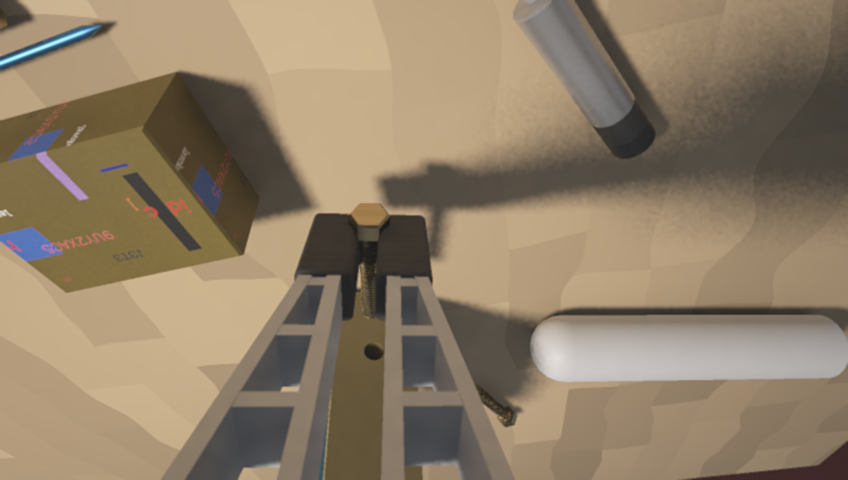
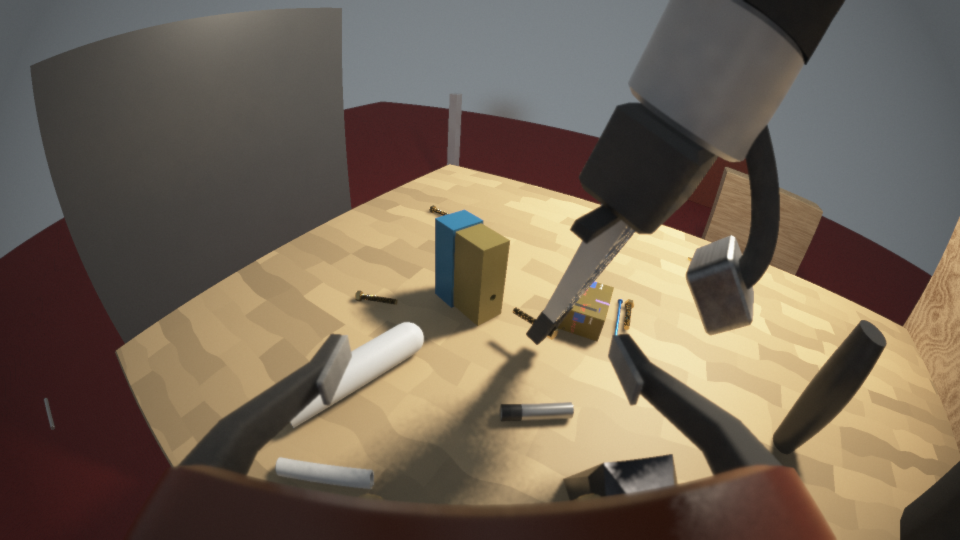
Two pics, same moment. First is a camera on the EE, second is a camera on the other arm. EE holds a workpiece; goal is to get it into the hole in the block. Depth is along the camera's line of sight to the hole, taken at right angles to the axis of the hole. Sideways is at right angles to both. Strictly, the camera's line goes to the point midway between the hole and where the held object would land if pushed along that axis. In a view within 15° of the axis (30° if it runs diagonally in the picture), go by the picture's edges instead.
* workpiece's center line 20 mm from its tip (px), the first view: (370, 261)
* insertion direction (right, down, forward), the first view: [-0.19, 0.69, 0.70]
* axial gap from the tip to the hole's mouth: 19.7 mm
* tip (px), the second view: (514, 310)
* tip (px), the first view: (371, 311)
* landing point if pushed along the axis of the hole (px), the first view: (364, 351)
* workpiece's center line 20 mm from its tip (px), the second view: (537, 323)
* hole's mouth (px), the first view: (373, 351)
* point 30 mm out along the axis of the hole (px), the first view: (387, 287)
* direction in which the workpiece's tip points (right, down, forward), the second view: [-0.73, -0.42, 0.53]
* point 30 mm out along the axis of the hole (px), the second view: (521, 319)
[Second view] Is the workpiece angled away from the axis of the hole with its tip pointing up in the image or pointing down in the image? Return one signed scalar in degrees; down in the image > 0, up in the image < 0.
+5
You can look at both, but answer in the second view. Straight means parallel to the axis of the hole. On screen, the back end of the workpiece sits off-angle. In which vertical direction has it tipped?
Up
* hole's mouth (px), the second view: (492, 297)
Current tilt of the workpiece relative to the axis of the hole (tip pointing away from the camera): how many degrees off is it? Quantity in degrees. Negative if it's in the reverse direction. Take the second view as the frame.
-5
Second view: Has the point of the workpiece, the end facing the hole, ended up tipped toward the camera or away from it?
Toward the camera
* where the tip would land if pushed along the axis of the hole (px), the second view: (495, 296)
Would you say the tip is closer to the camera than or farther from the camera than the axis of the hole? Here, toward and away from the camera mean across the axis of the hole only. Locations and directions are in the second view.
farther
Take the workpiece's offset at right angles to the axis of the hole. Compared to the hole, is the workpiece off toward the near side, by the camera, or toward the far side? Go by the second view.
Toward the far side, 1.8 mm.
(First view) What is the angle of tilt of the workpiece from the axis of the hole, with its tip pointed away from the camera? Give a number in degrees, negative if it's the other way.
+1
